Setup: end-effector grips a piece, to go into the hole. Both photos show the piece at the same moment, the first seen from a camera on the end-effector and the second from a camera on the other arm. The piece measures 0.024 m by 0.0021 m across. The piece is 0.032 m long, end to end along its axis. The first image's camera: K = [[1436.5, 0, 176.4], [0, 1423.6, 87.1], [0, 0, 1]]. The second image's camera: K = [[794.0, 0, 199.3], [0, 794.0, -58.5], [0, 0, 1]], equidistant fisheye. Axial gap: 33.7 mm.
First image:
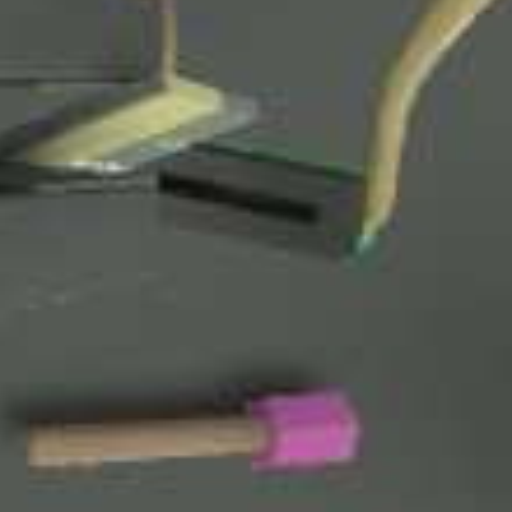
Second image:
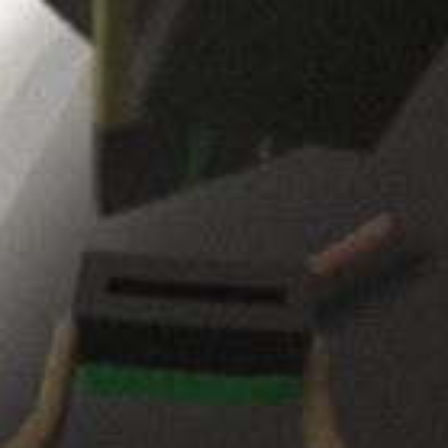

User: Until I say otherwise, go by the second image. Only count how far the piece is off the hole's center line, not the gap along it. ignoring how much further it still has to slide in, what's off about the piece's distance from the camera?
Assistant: it's too close
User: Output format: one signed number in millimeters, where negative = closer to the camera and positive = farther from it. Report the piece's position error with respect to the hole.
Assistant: -9.0
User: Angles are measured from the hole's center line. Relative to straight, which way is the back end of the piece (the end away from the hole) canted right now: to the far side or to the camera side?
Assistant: Camera side
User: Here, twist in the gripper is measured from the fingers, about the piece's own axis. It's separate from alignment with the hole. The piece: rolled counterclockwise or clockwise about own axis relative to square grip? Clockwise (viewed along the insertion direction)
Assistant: Counterclockwise
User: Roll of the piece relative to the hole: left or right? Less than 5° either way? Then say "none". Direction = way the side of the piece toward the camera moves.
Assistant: Right
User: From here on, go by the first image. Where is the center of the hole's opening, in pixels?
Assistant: (234, 197)
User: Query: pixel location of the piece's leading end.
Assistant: (170, 143)
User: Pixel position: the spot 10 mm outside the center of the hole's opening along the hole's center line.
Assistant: (214, 202)
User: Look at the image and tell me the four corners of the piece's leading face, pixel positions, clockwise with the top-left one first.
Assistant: (83, 168), (255, 101), (261, 118), (87, 184)
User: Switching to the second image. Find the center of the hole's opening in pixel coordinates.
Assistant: (195, 291)
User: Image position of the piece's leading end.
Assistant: (203, 176)
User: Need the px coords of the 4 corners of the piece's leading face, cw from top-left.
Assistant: (91, 204), (295, 134), (306, 148), (99, 220)
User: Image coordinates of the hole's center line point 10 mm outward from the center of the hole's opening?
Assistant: (198, 248)
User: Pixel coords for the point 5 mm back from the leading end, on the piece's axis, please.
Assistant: (209, 145)
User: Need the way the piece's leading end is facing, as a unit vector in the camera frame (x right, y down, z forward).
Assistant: [-0.10, 0.81, 0.57]
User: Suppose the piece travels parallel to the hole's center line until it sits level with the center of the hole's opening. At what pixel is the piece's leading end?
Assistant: (192, 344)
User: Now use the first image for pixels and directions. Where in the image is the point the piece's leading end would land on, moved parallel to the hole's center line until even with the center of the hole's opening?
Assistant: (244, 137)
